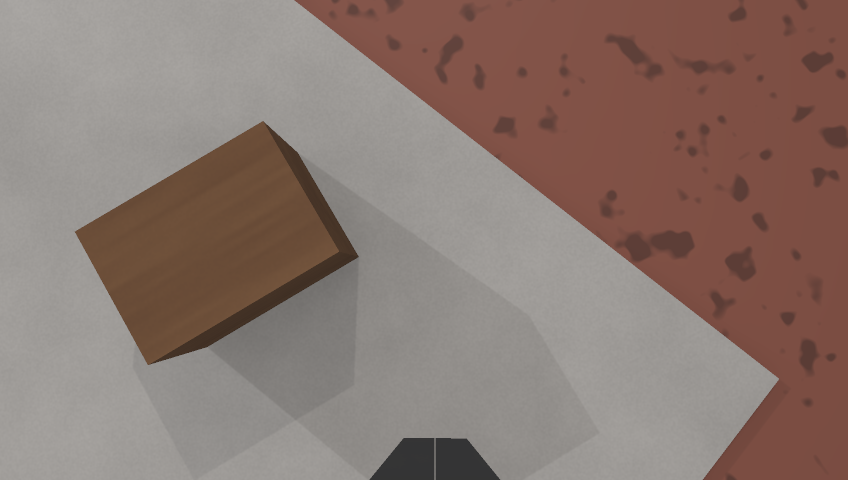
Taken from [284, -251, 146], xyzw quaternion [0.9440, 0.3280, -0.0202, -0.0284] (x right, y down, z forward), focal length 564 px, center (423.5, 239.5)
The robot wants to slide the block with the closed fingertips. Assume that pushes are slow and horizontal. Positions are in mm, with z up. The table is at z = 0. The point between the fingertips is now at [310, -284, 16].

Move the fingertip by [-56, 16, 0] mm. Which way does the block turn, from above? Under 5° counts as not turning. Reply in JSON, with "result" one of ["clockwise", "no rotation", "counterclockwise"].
{"result": "counterclockwise"}

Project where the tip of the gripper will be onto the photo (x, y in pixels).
[289, 252]
